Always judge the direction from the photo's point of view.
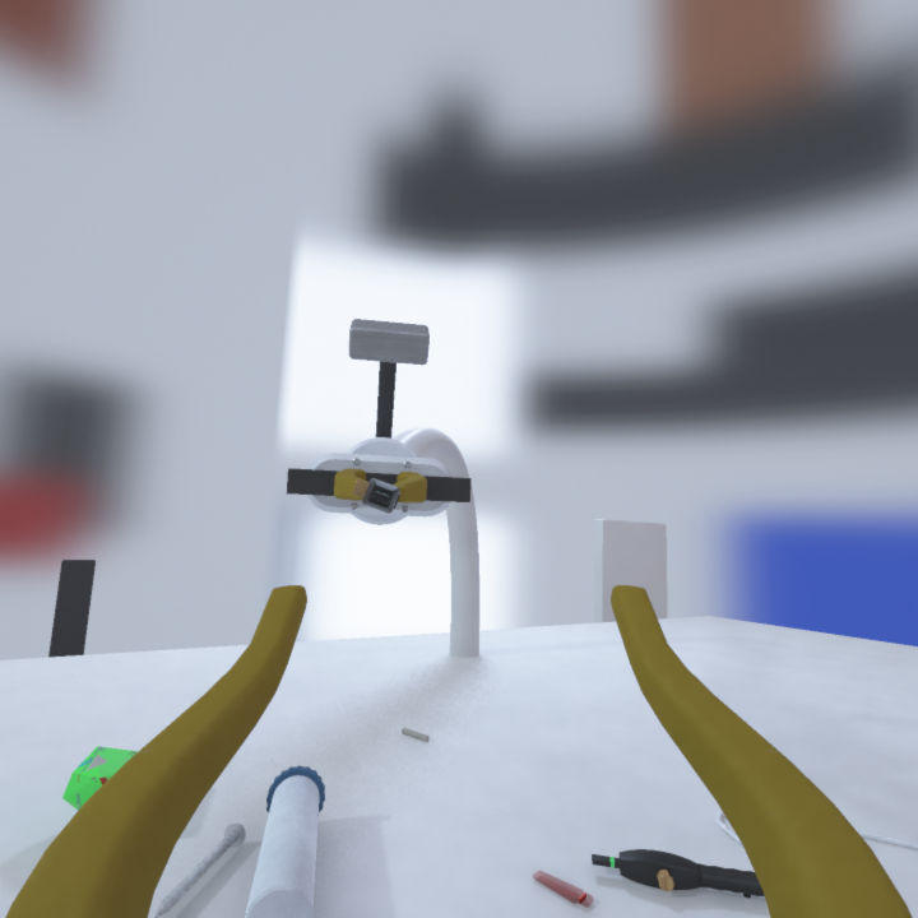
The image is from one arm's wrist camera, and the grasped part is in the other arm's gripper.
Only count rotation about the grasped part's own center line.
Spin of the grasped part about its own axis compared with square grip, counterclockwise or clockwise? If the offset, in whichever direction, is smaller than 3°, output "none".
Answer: Clockwise
